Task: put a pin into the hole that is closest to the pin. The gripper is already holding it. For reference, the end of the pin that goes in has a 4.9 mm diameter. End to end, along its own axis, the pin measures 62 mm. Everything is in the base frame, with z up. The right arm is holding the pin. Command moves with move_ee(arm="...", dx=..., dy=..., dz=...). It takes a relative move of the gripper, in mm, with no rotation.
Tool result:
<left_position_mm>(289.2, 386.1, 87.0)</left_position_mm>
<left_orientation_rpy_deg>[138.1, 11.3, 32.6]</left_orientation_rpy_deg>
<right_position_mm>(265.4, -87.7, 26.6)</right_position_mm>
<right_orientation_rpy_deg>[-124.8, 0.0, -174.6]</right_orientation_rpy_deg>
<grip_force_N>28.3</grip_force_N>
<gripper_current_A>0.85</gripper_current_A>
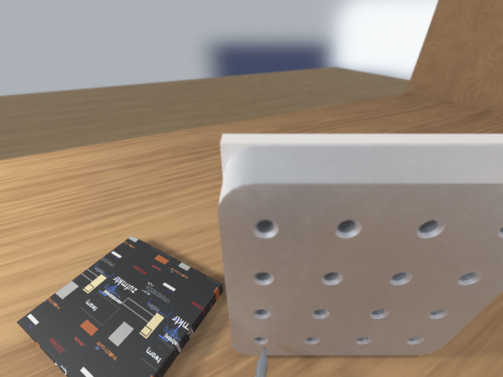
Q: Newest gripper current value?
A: 0.85 A
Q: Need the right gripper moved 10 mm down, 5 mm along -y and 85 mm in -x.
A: move_ee(arm="right", dx=-85.0, dy=-5.0, dz=-10.0)
